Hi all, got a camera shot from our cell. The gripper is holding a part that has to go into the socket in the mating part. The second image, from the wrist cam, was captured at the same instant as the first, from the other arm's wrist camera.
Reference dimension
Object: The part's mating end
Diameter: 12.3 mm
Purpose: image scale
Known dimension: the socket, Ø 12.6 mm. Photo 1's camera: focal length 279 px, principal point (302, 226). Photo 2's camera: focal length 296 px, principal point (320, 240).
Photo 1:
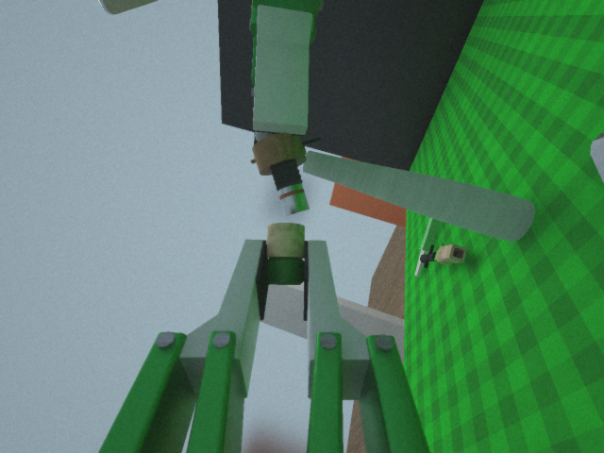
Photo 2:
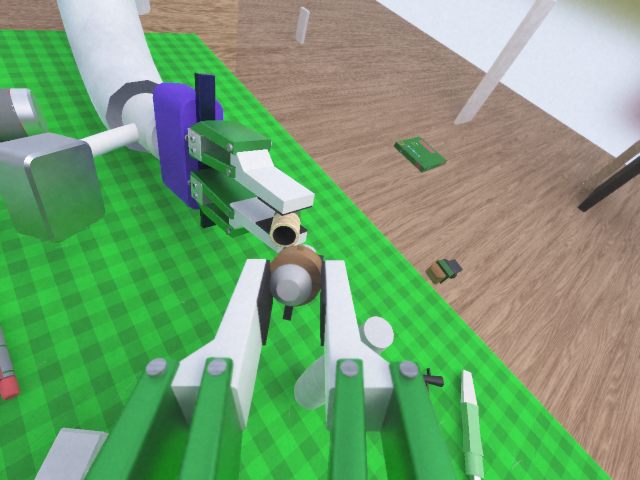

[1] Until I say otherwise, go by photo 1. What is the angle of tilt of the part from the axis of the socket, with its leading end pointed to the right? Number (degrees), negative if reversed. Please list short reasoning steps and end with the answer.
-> Leading end at (297, 213)
30 mm back along its center line: (279, 153)
If it were straight, that would be at (298, 154)
The difference has a component of 19.5 px to the left
At about 2.04 px/mm, that's 19.5 / 2.04 = 9.6 mm
Its tail end leans asin(9.6 / 30) = 19° that way, so its leading end points to the right
Answer: 19
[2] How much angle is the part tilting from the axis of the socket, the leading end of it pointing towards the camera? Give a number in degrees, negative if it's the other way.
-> -9
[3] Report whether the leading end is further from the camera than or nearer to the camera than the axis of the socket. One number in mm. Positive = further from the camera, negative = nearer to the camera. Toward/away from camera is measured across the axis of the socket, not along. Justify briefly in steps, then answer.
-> Photo 1: leading end at (297, 213), socket at (286, 225)
Photo 2: leading end at (305, 255), socket at (284, 235)
Let g be the gap along the axis, d the offset away from photo 1's camera, and s the offset to the right in photo 1
s ≈ 5.1 mm
In photo 1 it looks 6.2 mm out along the axis: 0.98 g - 0.18 d = 6.2
In photo 2 it looks 12.7 mm across the axis (right is positive): 1.0 d + 0.06 s = 12.7
Solving: g = 8.6 mm, d = 12.4 mm
Answer: 12.4
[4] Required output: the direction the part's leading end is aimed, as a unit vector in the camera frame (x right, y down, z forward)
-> [0.30, 0.95, 0.00]
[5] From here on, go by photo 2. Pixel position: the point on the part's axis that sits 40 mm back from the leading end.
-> (291, 284)
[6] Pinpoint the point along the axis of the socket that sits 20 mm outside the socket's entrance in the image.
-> (280, 258)
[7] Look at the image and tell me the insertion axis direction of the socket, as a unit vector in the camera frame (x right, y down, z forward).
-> [-0.01, -0.55, 0.83]
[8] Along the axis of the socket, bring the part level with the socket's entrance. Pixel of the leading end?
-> (305, 246)
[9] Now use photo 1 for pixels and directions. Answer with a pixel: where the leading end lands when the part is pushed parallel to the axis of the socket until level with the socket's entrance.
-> (297, 230)
